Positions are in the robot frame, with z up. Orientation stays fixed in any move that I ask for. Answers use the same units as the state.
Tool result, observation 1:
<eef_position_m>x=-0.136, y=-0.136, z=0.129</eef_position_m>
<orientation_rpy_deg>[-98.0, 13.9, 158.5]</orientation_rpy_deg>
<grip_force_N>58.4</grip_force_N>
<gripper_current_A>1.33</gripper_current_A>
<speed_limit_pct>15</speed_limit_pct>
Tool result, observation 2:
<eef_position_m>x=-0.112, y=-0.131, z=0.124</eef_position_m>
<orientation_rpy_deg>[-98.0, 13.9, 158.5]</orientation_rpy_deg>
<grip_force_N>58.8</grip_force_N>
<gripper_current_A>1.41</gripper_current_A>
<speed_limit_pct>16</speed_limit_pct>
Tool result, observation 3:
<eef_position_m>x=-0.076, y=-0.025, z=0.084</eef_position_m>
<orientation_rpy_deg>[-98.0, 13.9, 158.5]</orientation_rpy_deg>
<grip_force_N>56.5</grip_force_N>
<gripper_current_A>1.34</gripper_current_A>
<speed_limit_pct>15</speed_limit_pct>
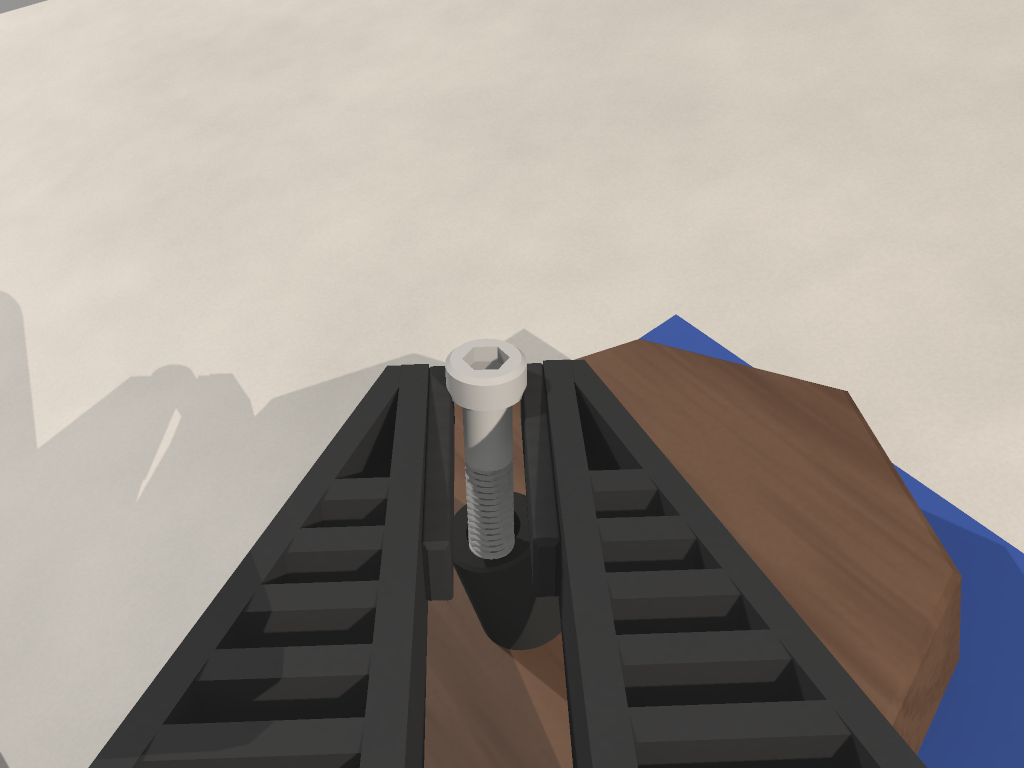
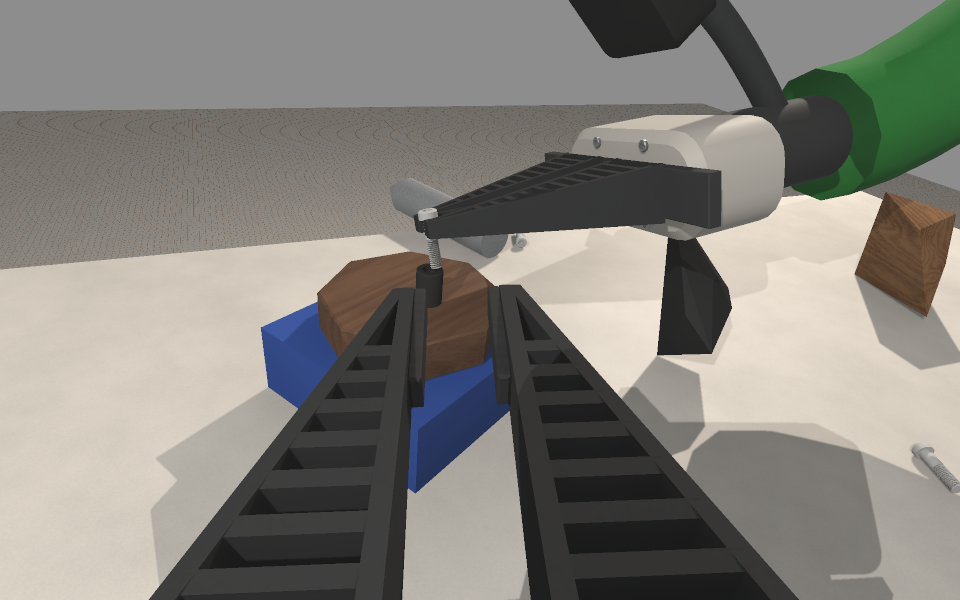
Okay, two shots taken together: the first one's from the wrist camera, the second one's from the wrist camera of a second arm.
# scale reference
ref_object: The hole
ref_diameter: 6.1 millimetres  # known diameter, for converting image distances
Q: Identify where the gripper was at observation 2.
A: x=-0.112, y=-0.131, z=0.124

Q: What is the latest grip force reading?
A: 56.5 N

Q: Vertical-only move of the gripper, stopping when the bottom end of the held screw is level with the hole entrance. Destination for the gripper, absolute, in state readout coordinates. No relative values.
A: x=-0.076, y=-0.025, z=0.083
